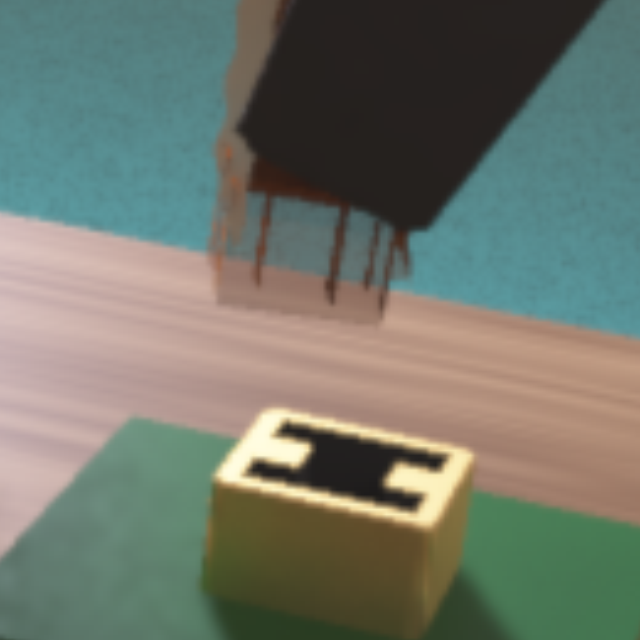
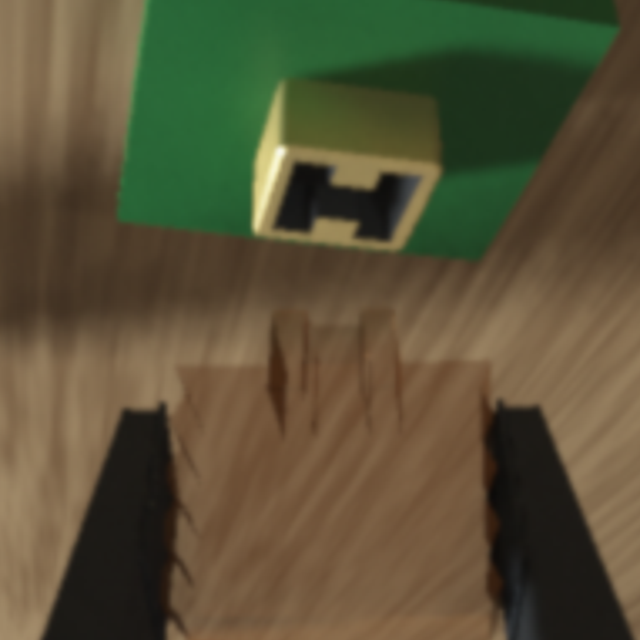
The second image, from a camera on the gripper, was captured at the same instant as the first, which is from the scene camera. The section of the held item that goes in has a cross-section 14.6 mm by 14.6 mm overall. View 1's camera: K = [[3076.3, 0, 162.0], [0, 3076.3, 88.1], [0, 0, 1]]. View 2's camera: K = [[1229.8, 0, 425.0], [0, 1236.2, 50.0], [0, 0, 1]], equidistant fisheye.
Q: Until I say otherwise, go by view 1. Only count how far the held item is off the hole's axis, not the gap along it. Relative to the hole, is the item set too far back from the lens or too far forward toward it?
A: Too far back from the lens, 1 mm.

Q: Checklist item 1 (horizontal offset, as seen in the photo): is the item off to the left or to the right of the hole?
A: Left

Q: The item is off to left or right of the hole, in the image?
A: Left

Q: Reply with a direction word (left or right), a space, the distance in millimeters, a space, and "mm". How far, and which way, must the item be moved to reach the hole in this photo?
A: right 7 mm
